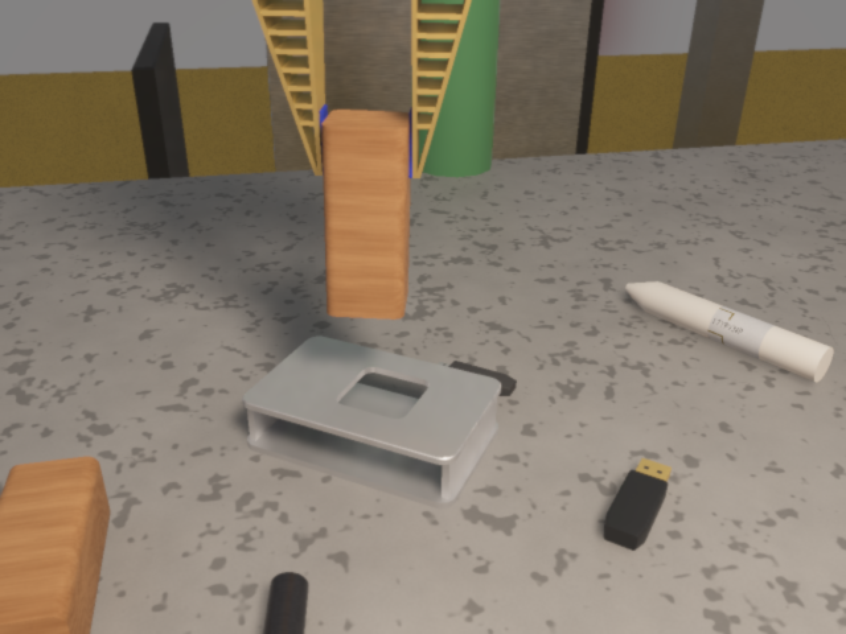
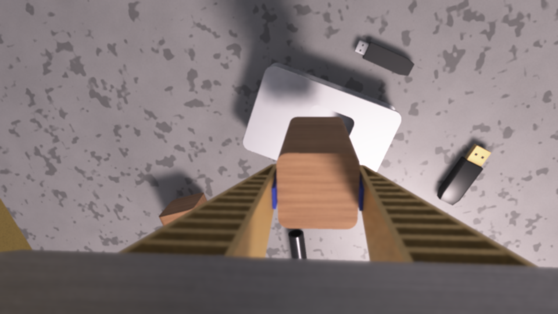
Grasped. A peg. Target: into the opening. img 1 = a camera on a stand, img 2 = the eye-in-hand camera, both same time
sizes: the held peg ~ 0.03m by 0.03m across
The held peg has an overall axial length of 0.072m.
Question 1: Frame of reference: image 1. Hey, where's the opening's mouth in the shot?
x=383, y=391
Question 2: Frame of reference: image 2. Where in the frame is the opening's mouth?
x=325, y=132
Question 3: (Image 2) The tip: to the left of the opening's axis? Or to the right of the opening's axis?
left
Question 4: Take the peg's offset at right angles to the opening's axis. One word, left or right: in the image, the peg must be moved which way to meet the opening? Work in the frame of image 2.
right
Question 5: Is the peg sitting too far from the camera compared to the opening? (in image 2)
No
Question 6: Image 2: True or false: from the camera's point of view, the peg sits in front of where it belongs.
True
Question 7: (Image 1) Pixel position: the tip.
x=368, y=301
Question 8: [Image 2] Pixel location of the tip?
x=316, y=143
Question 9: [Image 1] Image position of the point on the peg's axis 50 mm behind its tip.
x=368, y=179
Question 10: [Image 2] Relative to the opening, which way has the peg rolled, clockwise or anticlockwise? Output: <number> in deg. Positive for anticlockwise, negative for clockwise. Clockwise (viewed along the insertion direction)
21
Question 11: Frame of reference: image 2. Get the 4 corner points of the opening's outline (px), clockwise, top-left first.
x=312, y=103, x=357, y=119, x=338, y=161, x=296, y=145
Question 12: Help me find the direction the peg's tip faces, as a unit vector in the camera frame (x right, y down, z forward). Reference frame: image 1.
[-0.03, 0.90, 0.43]
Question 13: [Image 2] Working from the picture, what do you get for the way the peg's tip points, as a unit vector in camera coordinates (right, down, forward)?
[0.08, -0.30, 0.95]
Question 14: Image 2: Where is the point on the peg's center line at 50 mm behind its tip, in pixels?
x=317, y=172
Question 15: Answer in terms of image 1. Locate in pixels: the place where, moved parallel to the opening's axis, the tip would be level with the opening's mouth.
x=370, y=383
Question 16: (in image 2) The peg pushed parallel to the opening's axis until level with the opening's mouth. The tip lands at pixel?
x=316, y=125
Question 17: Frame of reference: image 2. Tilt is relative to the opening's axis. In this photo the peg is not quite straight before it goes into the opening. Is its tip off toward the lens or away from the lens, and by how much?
Away from the lens, 3°
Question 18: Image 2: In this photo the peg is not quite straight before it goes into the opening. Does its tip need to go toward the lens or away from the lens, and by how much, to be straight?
Toward the lens, 3°
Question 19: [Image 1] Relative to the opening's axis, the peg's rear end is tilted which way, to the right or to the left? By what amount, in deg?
right, 1°
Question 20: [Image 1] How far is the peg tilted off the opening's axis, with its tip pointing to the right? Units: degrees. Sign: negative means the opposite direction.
-1
